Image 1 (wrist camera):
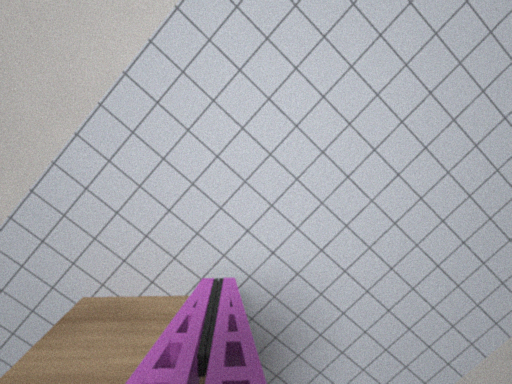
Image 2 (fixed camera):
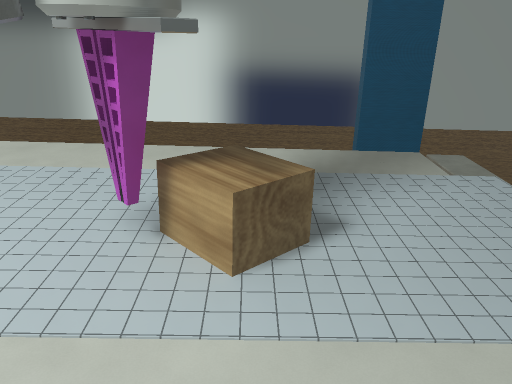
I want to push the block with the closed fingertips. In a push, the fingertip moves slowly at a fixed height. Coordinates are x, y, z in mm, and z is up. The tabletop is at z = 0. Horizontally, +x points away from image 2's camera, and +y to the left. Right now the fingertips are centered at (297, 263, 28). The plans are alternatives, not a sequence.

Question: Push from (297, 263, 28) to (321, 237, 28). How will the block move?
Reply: It slides, and turns clockwise by about 15° (seen from above).

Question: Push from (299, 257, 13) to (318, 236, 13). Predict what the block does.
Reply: It slides, and turns clockwise by about 15° (seen from above).

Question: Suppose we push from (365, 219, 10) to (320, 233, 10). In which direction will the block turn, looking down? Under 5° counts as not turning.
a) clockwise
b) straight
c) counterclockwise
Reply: c

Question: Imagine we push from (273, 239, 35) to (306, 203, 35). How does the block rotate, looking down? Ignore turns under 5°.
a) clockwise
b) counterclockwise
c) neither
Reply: c

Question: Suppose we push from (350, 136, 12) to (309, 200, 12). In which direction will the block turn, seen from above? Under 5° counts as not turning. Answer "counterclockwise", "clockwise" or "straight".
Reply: straight

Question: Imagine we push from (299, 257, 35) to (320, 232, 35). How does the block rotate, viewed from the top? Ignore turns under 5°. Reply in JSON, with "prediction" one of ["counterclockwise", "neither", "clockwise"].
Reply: {"prediction": "clockwise"}
